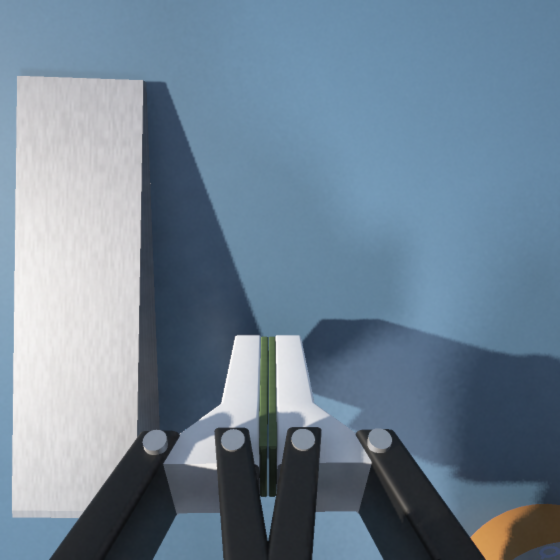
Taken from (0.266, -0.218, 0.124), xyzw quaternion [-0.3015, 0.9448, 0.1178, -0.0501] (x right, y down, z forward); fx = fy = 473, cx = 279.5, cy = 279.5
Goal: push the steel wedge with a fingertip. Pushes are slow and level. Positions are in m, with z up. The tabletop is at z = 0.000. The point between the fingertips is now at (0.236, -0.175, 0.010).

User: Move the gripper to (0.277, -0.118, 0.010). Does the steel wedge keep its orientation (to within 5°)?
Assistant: No.

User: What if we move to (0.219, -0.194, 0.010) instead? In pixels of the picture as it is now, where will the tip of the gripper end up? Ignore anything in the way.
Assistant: (362, 341)

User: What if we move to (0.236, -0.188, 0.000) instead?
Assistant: (293, 314)

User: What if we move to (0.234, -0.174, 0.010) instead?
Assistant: (269, 370)
